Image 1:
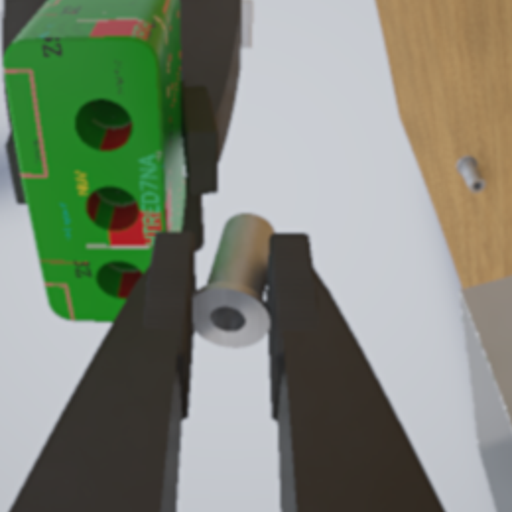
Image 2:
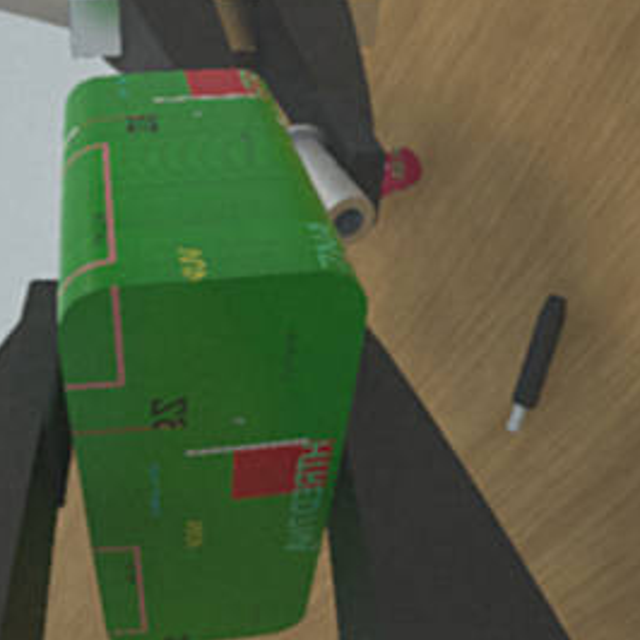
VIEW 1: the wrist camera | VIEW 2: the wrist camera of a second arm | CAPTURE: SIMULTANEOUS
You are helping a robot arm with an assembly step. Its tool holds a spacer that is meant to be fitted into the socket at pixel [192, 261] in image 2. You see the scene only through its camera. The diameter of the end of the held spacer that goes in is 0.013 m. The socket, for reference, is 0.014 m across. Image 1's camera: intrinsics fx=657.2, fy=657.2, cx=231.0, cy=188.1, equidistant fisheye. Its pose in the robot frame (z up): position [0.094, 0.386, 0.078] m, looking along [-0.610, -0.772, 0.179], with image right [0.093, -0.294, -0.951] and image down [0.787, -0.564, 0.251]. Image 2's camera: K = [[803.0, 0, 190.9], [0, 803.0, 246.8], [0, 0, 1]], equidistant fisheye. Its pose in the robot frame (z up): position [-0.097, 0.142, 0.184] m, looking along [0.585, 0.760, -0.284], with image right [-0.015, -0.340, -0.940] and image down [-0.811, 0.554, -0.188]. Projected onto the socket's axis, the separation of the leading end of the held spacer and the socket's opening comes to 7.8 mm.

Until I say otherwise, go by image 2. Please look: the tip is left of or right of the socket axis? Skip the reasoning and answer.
right
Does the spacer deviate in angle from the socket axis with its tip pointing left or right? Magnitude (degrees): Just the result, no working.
right, 9°
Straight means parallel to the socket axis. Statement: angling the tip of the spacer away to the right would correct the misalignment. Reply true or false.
false
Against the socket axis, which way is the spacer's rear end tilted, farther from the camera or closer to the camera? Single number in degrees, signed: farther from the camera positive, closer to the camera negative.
-4
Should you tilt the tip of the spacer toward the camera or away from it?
toward
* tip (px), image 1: [249, 234]
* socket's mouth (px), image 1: [112, 209]
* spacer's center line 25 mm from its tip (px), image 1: [231, 305]
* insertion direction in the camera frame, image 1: [0.00, -0.55, 0.84]
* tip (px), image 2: [348, 222]
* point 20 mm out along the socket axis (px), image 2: [181, 208]
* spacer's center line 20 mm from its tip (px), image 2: [311, 176]
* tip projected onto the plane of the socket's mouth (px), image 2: [358, 243]
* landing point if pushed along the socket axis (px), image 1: [248, 215]
